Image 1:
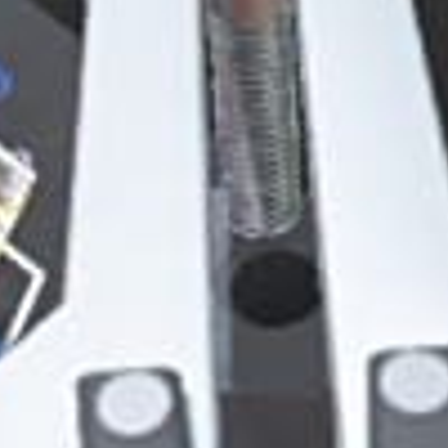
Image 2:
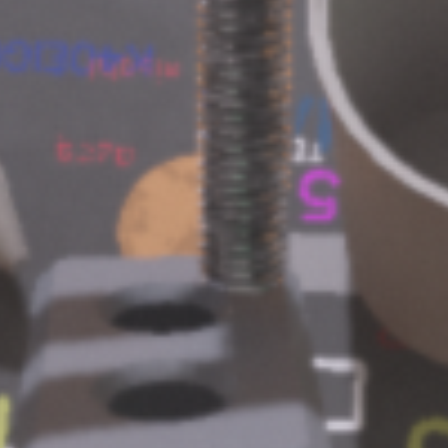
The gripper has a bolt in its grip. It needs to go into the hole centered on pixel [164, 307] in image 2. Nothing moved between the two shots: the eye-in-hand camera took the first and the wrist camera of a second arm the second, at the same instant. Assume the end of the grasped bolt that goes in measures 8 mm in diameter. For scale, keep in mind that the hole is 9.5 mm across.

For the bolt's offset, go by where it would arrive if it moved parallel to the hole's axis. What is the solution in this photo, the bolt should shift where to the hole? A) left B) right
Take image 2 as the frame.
A

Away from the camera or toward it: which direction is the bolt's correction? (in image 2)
Toward the camera.

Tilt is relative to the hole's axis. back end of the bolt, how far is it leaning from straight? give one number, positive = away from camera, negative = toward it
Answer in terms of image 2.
-3.1°

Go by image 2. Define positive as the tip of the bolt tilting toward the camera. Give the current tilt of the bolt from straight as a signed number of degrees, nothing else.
-3.1
